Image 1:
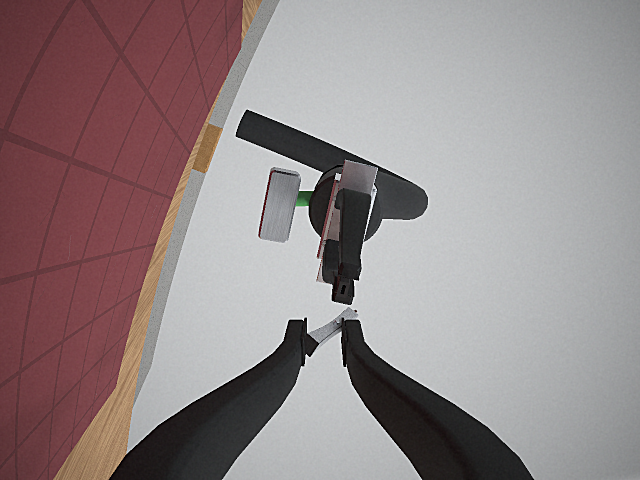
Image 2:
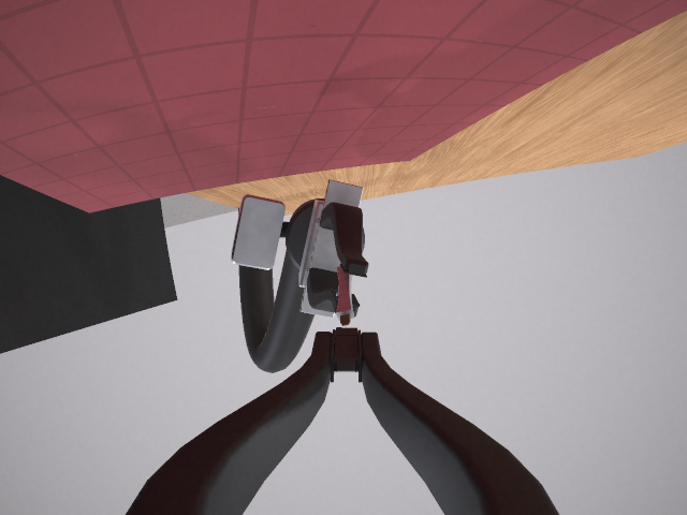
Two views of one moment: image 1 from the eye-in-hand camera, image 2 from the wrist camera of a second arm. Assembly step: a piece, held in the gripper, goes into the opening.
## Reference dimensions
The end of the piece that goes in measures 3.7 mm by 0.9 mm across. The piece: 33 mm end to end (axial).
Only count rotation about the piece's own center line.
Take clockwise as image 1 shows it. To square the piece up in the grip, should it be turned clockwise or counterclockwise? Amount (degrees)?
31° counterclockwise
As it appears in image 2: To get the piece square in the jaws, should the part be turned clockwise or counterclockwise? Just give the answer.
Clockwise
